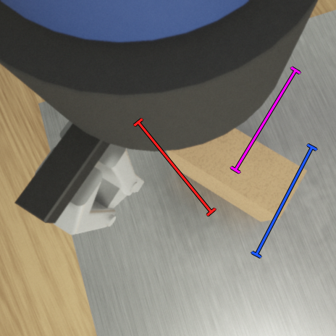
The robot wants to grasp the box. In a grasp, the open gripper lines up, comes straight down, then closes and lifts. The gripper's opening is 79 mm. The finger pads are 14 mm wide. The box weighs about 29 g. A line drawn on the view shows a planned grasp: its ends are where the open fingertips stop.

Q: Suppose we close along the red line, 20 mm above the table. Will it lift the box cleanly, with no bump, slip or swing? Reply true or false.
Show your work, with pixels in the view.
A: Open fingertips: (138, 122) and (211, 212)
Way in: clear.
The fingers overlap it by 31 mm from their tips.
They meet a corner or a slope.
That's too steep for friction to hold.
Answer: false
